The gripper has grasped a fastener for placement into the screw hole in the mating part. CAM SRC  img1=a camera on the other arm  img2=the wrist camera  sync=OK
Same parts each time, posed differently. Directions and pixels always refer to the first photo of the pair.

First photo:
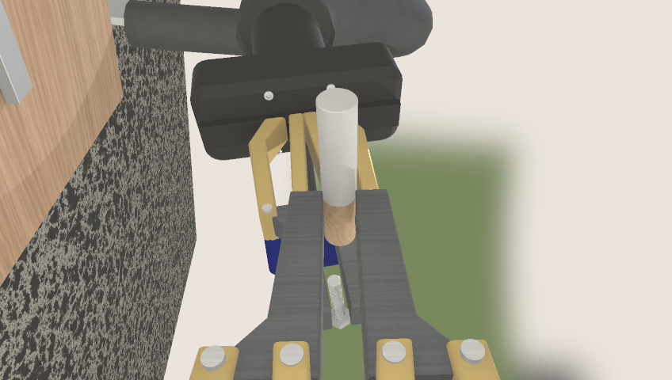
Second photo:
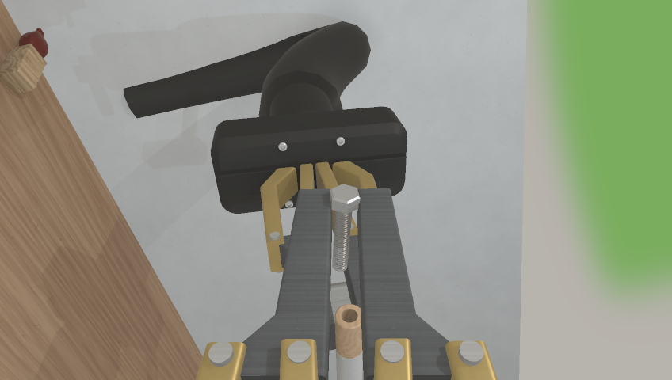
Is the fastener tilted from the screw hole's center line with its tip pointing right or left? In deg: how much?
left, 4°
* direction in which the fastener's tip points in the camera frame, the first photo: [-0.08, -0.68, -0.73]

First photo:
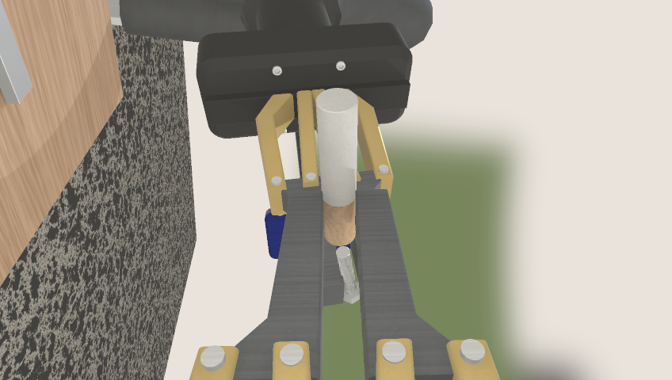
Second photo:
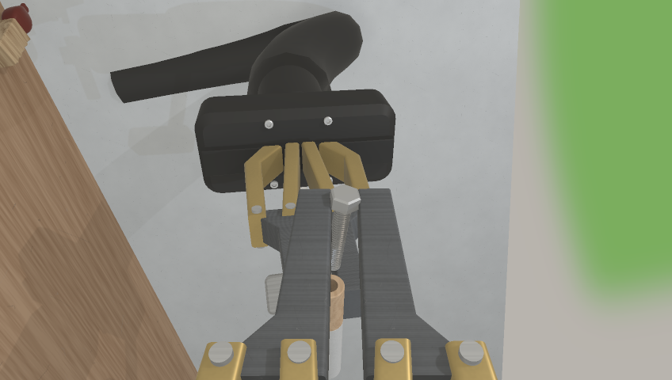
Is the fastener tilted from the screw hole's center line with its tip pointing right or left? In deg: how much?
left, 6°
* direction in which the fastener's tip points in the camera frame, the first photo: [-0.12, -0.66, -0.74]
